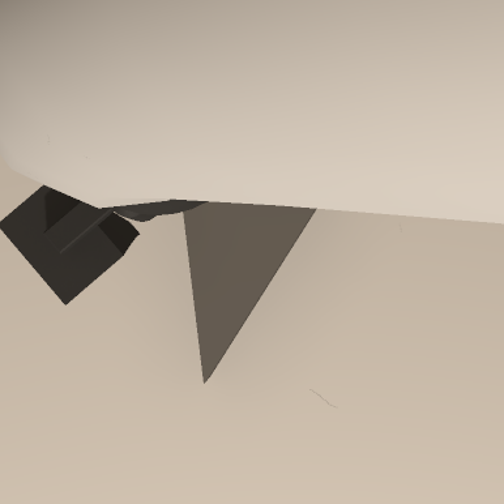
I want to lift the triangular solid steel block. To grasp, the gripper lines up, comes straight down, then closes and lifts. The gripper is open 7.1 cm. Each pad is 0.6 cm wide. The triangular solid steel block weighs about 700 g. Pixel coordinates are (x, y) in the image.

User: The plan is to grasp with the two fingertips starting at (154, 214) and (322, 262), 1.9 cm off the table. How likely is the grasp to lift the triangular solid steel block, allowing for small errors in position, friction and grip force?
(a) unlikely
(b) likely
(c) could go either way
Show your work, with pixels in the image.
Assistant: Way in: clear.
The fingers overlap it by 1.3 cm from their tips.
Width at the pads: 4.5 cm
Once gripped, the pads press on it about 20° from head-on.
Weight: about 700 g
Center of mass: (239, 238), 0.1 cm horizontally from the middle of where it's gripped
The pads can hold that.
Answer: b
